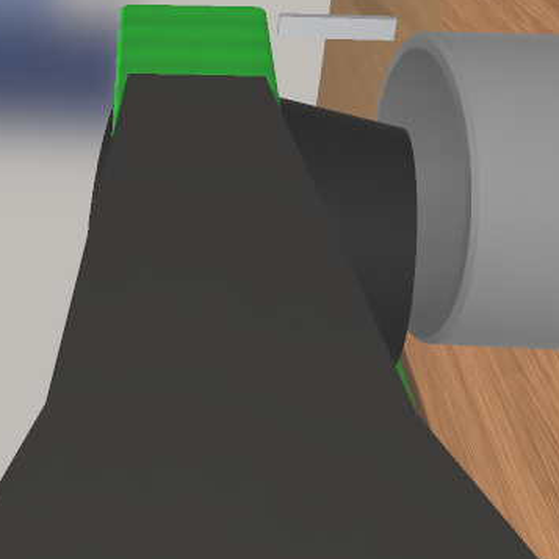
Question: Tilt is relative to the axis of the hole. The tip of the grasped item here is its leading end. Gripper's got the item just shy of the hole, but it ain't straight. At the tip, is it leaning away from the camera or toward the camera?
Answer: Toward
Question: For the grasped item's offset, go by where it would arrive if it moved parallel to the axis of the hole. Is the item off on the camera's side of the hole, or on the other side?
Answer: the camera's side
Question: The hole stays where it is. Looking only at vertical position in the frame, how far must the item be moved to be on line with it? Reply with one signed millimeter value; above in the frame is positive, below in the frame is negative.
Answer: +5.1 mm
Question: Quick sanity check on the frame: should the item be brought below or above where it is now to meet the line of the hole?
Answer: Above
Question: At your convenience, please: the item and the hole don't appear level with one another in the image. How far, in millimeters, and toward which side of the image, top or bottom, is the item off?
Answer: Toward the bottom, 5.1 mm
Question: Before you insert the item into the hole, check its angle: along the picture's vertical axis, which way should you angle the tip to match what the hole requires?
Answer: Up
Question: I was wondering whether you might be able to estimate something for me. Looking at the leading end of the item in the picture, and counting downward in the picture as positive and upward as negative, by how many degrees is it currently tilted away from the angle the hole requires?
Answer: +4°
